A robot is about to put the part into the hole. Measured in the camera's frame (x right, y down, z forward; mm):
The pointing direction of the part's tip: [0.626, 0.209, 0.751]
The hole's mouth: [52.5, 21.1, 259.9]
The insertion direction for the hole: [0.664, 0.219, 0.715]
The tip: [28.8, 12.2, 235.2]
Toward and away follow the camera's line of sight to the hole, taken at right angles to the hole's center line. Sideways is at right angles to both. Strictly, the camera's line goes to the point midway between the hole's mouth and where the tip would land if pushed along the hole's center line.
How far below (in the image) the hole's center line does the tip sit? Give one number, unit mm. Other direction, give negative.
-1.0

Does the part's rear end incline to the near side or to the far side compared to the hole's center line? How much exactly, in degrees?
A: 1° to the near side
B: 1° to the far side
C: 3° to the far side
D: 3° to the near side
D

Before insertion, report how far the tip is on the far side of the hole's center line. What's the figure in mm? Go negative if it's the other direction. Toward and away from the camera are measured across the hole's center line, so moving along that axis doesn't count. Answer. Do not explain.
0.8
